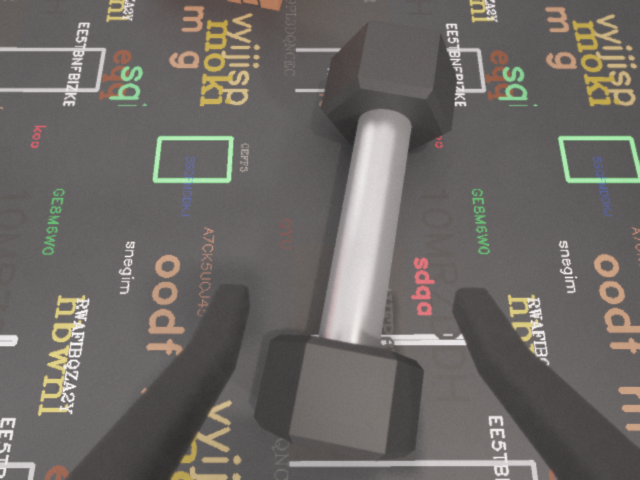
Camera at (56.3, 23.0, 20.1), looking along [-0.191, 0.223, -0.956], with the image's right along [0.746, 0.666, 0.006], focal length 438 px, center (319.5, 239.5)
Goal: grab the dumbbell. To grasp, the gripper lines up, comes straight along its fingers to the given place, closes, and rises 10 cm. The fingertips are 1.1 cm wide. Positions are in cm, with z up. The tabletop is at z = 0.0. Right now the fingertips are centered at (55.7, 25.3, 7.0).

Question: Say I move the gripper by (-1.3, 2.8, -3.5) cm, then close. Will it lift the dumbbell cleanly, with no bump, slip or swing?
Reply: No

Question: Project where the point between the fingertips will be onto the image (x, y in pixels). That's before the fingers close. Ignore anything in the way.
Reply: (365, 241)

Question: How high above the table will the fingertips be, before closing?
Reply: 3.5 cm

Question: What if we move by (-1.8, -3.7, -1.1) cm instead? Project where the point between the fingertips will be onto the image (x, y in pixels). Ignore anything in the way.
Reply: (228, 355)

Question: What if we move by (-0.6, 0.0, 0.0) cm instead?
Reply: (336, 287)

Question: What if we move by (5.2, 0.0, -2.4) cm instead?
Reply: (465, 417)

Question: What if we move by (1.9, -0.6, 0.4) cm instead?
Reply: (390, 359)
